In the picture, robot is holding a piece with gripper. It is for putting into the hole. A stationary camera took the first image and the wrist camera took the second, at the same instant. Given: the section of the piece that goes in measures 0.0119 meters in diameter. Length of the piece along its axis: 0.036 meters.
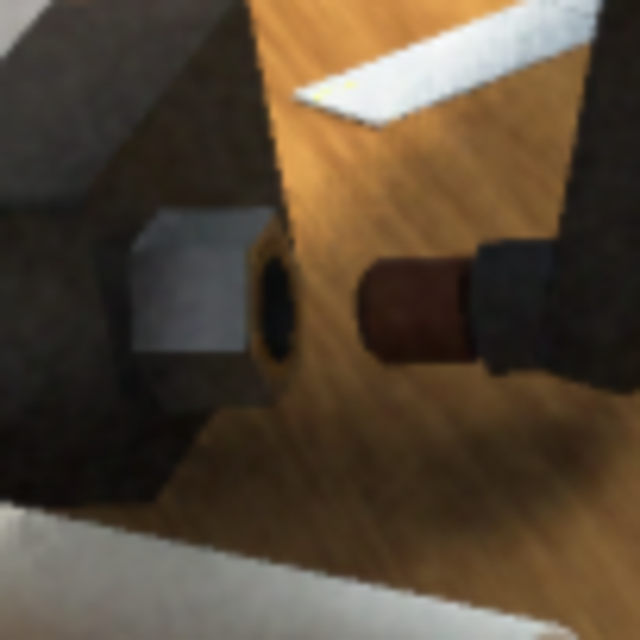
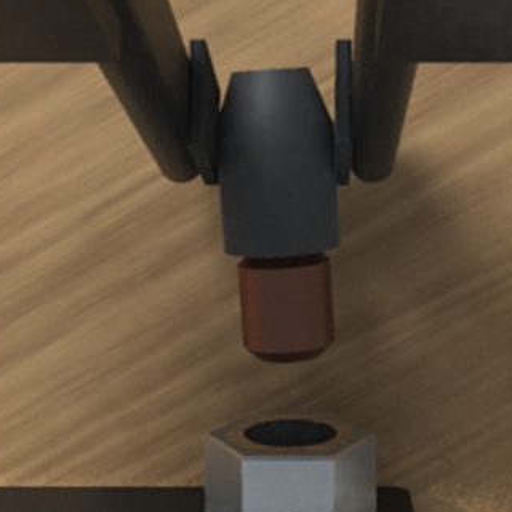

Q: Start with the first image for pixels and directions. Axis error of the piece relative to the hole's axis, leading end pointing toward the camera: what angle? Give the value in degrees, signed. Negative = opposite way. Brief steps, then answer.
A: If it were straight, the piece would be seen about 72° from end-on
It's seen about 75° from end-on
Its tail end leans 75 - 72 = 3° away from the camera, so its leading end points toward the camera
So: 3
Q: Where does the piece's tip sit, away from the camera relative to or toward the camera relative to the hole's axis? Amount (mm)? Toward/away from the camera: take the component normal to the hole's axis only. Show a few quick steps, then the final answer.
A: The first image: leading end at [365, 313], hole at [276, 308]
The second image: leading end at [290, 355], hole at [290, 433]
Let g be the gap along the axis, d the offset away from the first image's camera, and s the offset downward in the first image
s ≈ 0.6 mm
In the first image it looks 9.7 mm out along the axis: 0.95 g + 0.32 d = 9.7
In the second image it looks 0.0 mm across the axis (right is positive): -0.9 d + 0.43 s = 0.0
Solving: g = 10.1 mm, d = 0.3 mm
So: away, 0.3 mm
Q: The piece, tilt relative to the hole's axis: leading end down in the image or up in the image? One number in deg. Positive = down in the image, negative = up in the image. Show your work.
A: Leading end at [365, 313]
10 mm back along its center line: [452, 309]
If it were straight, that would be at [451, 312]
The difference has a component of 2.7 px up in the image
At about 9.08 px/mm, that's 2.7 / 9.08 = 0.3 mm
Its tail end leans asin(0.3 / 10) = 2° that way, so its leading end points down in the image
So: 2
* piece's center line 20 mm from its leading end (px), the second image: [279, 201]
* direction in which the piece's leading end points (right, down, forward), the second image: [0.06, 0.99, 0.14]
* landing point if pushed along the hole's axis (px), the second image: [290, 431]
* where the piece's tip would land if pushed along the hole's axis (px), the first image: [277, 314]
